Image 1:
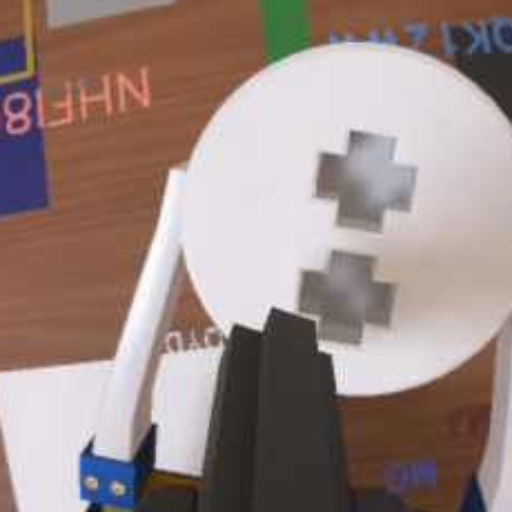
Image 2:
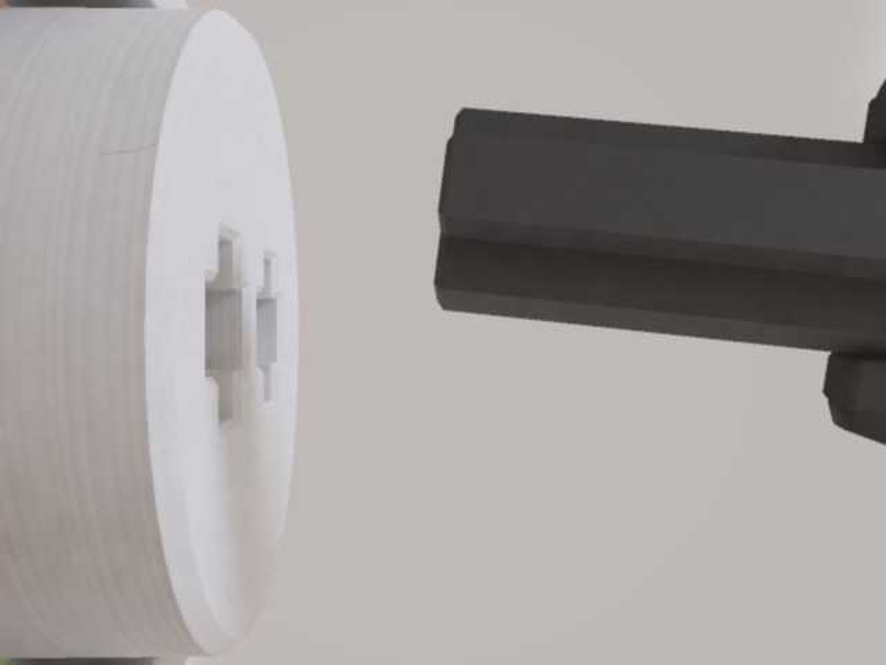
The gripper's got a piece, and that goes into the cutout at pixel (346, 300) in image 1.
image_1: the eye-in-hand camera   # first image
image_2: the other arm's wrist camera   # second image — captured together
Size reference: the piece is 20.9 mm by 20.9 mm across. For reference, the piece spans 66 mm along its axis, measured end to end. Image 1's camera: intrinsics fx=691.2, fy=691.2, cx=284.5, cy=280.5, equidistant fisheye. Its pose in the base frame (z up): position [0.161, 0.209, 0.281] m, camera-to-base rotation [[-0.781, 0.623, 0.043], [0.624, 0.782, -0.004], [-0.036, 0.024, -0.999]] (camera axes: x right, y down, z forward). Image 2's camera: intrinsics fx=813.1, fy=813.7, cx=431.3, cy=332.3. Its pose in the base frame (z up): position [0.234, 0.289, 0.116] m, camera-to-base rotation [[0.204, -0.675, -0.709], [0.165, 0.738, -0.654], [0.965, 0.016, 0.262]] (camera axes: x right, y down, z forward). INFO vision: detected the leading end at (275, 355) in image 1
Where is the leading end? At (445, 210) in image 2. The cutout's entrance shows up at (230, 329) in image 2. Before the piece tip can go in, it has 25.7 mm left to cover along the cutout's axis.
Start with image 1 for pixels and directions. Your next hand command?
Tilt the piece's rear end 6° left and 6° toward the camera, pivoting on its leading end. Roll it 13° counterclockwise, as seen from its rear end. Move the piece 14 mm right and 6 mm toward the camera. Then slide it straight in.
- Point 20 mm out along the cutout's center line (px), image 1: (346, 327)
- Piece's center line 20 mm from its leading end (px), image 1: (274, 408)
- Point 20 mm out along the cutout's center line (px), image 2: (396, 329)
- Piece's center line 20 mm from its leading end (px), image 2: (623, 228)
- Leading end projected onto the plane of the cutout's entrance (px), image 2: (217, 209)
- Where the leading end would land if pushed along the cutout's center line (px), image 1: (286, 317)
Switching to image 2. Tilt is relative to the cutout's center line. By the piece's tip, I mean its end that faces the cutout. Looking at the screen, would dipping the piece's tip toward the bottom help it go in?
Yes
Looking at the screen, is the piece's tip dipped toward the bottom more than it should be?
No
